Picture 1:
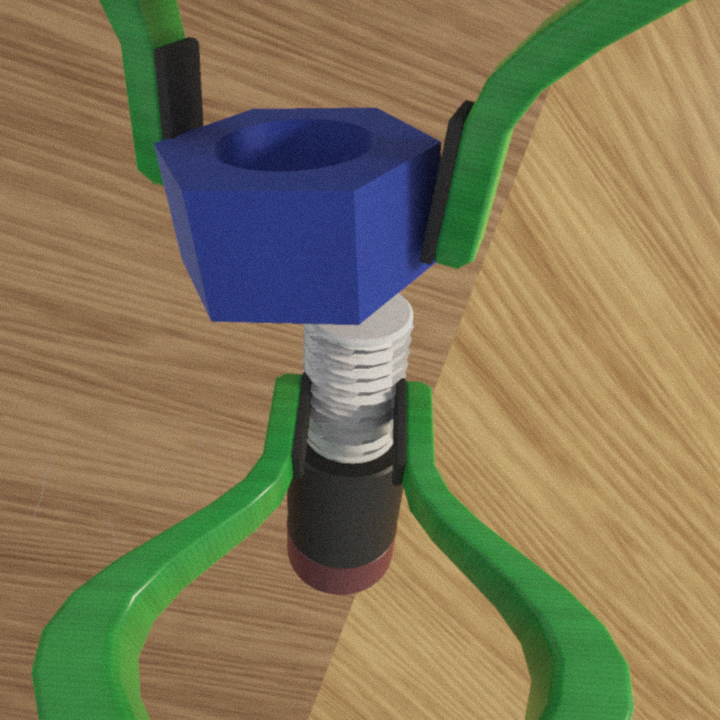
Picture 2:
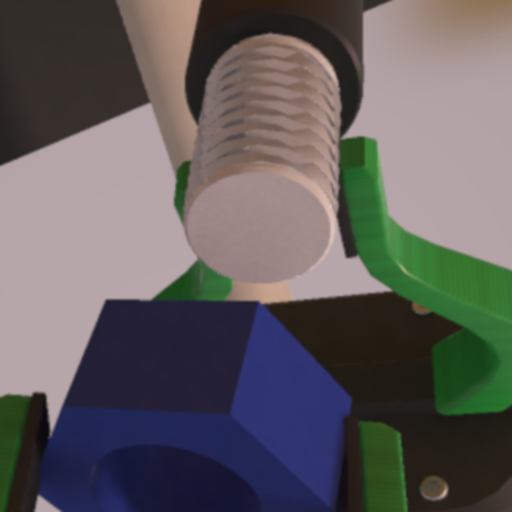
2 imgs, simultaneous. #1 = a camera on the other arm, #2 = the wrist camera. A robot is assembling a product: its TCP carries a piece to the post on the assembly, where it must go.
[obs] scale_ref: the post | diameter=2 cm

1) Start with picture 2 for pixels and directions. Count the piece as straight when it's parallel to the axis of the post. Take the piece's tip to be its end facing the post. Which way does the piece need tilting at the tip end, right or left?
Left

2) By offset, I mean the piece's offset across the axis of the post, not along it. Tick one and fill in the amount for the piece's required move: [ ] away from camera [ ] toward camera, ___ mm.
Toward camera, 13.9 mm

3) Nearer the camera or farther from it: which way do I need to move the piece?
Nearer the camera.

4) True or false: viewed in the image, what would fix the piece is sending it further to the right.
True

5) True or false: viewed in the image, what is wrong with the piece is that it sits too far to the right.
False

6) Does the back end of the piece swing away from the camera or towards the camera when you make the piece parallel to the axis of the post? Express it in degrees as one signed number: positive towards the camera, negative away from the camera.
-0.2
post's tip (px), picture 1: (359,307)
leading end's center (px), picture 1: (306,262)
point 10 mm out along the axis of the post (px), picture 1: (363,257)
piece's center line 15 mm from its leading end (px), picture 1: (295,158)
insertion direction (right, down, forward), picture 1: [-0.07, 0.77, 0.64]
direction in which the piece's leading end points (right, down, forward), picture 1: [0.04, 0.80, 0.60]
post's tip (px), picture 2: (258,231)
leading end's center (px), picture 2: (206,390)
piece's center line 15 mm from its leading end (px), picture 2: (179,486)
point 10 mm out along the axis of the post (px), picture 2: (252,286)
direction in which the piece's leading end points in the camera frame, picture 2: [0.22, -0.75, 0.63]
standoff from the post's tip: 15.4 mm
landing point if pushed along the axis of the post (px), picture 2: (218,305)
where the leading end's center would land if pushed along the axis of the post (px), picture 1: (305,346)
